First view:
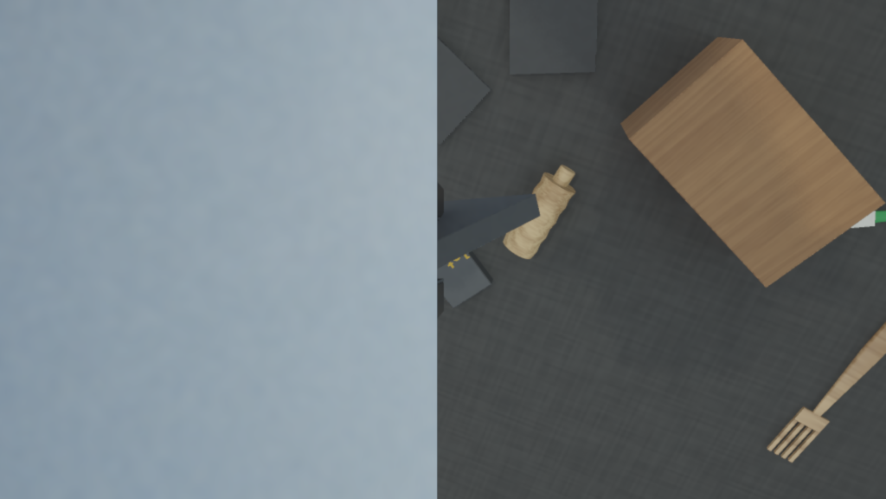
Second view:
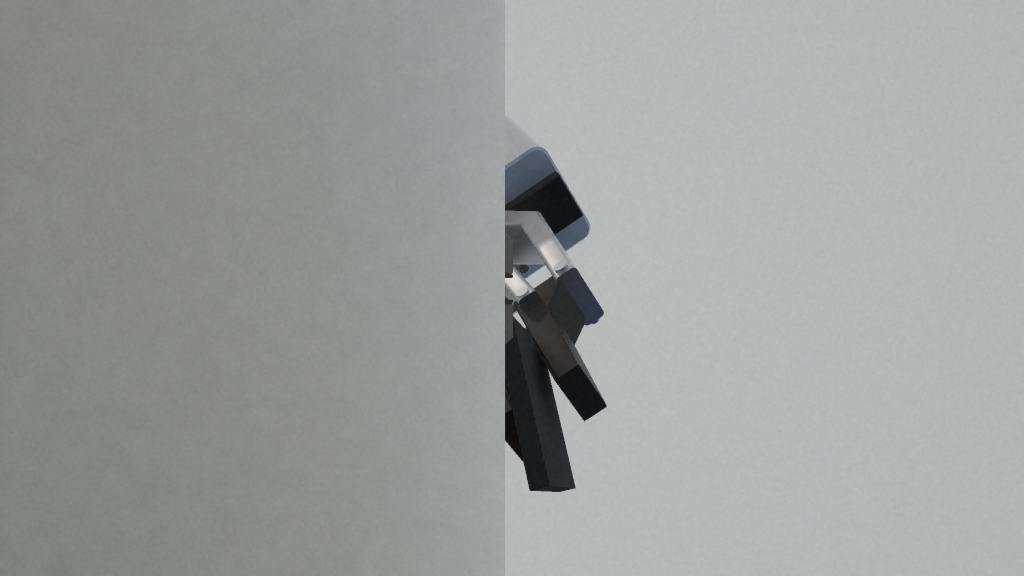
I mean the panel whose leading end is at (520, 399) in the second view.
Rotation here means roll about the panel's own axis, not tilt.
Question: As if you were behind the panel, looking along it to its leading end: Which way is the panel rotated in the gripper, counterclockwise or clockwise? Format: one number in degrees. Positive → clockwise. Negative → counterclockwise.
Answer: -20
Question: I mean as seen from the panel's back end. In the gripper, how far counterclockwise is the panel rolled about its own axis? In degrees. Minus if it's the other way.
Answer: 20
